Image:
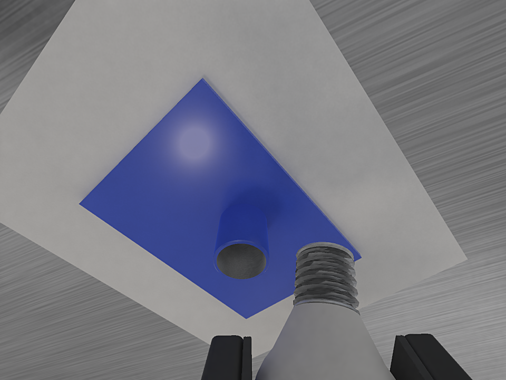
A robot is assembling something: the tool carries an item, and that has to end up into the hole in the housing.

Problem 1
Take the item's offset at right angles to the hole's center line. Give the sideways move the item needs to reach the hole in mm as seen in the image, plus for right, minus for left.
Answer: -28 mm

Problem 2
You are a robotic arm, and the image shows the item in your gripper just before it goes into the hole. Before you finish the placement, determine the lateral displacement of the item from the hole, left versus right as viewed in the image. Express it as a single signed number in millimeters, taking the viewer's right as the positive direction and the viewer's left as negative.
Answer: +28 mm

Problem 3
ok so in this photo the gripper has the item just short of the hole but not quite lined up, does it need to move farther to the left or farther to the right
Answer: farther to the left

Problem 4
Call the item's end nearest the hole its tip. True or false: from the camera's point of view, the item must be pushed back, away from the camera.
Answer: True

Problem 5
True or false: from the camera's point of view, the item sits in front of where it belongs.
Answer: True

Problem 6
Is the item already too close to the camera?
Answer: Yes

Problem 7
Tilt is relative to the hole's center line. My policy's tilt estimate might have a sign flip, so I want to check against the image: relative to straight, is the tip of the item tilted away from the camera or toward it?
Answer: The tip is tilted toward the camera.

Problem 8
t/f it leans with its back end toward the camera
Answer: false

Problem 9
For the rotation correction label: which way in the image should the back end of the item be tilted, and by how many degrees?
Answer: Right, 12°
